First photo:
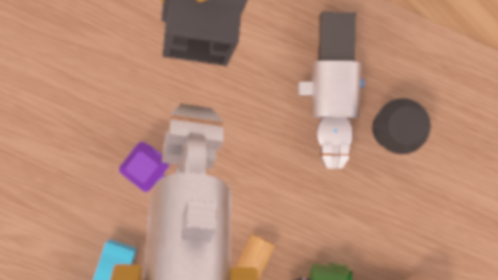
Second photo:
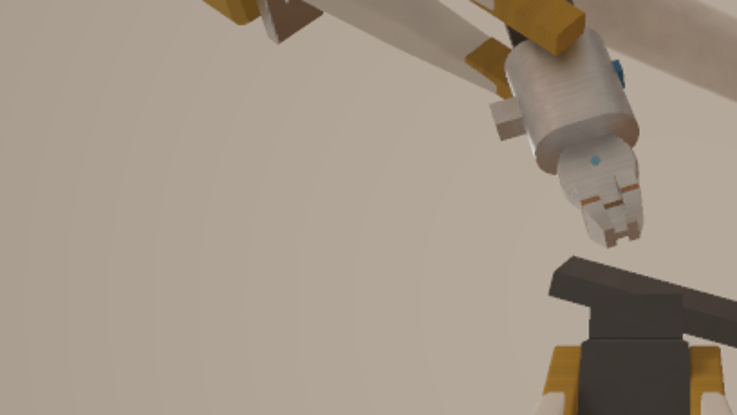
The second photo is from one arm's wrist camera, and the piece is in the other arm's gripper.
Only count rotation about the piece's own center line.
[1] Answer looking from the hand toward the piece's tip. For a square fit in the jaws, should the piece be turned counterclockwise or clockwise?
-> Counterclockwise
